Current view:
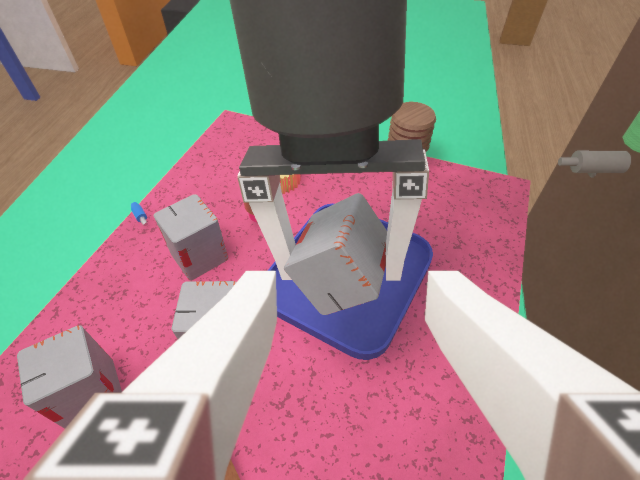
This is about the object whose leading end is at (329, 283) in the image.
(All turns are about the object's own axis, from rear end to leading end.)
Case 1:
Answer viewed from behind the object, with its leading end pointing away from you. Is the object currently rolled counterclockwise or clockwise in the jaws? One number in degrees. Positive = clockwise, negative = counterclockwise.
31
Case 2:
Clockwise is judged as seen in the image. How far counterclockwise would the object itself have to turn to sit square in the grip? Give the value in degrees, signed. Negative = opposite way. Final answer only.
-31
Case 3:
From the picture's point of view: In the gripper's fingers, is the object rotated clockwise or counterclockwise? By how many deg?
31° counterclockwise
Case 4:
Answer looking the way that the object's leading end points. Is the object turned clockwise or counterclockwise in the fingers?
clockwise
